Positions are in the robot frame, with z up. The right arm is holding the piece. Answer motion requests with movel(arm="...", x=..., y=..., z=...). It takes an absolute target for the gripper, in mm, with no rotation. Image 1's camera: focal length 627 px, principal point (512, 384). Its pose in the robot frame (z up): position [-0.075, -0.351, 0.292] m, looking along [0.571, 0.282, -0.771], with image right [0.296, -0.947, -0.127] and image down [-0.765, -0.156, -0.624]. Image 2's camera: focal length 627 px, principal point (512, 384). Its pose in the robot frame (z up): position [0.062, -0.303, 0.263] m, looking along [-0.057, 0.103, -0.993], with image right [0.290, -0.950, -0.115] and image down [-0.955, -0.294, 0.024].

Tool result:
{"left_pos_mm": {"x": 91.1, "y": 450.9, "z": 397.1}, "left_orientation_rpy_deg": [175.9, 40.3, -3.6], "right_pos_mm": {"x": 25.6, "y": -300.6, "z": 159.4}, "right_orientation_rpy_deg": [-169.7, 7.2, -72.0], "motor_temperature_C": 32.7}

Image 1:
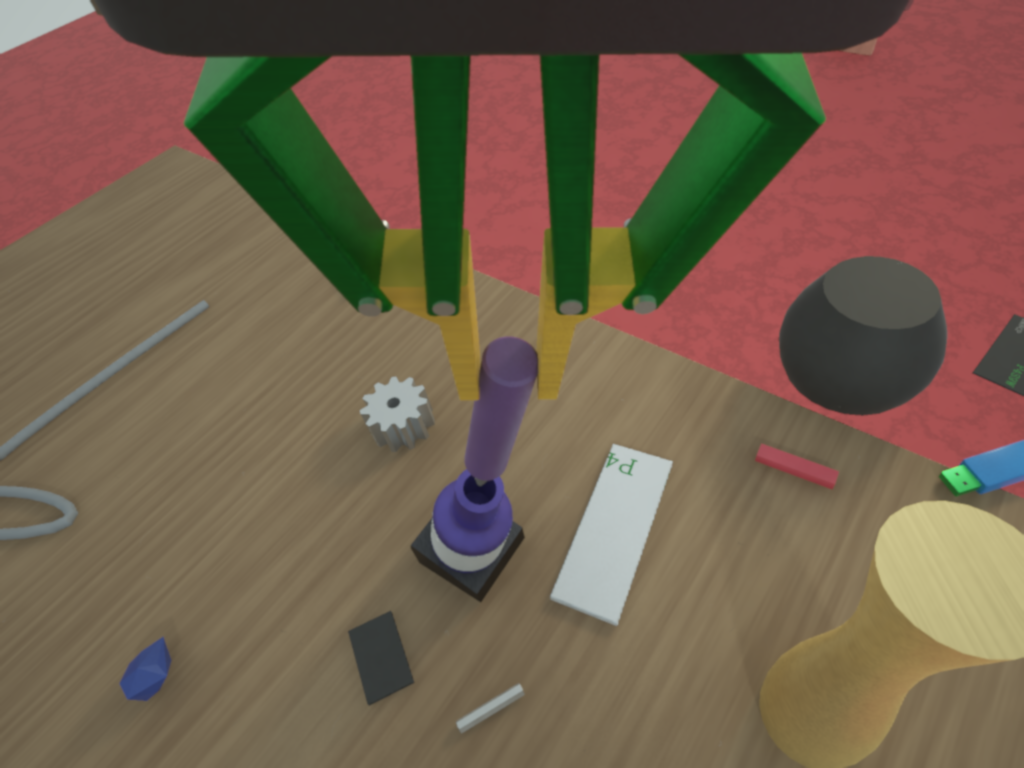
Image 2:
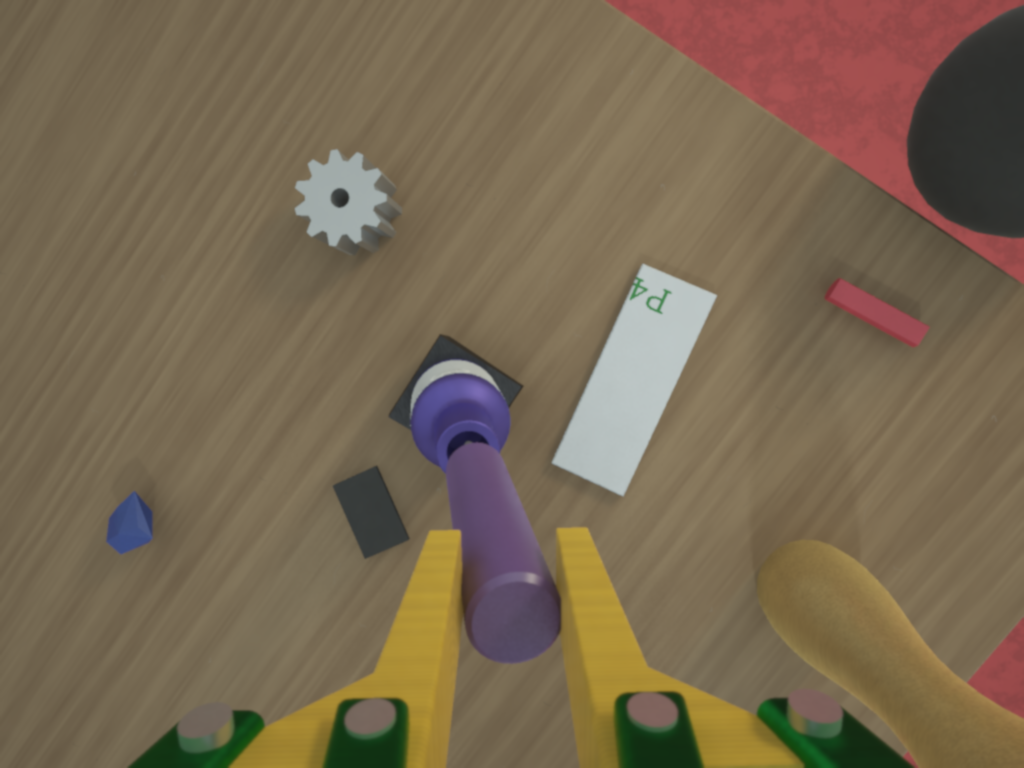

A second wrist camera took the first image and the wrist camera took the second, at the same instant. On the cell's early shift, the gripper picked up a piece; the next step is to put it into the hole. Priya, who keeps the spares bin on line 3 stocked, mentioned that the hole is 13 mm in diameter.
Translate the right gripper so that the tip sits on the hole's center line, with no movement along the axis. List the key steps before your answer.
Now at {"x": 25.6, "y": -300.6, "z": 159.4}
Move by {"x": -2.1, "y": -0.6, "z": -0.4}
x: 25.6 - 2.1 = 23.5
y: -300.6 - 0.6 = -301.2
z: 159.4 - 0.4 = 159.0
So: movel(arm="right", x=23.5, y=-301.2, z=159.0)
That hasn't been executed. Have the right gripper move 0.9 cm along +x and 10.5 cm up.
movel(arm="right", x=34.6, y=-300.6, z=264.4)
